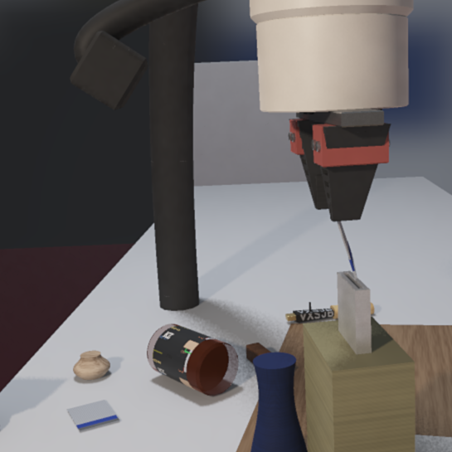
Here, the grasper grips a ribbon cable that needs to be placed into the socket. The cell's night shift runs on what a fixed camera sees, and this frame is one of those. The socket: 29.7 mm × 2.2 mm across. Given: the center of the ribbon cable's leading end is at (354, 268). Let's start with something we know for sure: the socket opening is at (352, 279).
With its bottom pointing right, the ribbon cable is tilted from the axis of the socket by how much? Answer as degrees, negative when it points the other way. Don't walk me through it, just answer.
16

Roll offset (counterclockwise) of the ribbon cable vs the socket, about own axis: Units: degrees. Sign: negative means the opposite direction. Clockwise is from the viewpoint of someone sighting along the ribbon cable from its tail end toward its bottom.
-13

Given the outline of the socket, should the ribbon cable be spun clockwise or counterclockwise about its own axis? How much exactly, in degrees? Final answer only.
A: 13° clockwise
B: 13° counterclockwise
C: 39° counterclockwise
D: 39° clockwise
B

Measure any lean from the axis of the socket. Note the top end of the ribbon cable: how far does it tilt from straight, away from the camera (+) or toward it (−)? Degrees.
-6°

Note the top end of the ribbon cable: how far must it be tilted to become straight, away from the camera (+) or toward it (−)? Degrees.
6°

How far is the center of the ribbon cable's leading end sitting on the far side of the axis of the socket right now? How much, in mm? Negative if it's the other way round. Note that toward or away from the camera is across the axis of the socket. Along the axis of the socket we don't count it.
-2.9

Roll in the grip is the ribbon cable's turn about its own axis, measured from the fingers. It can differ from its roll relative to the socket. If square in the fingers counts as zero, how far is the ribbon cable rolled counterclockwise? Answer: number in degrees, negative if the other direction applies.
-13
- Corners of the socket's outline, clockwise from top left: (343, 272), (347, 272), (363, 287), (358, 288)
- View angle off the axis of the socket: 74°
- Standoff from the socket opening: 6.8 mm
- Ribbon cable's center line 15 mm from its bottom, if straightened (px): (353, 238)
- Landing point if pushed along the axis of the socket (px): (354, 281)
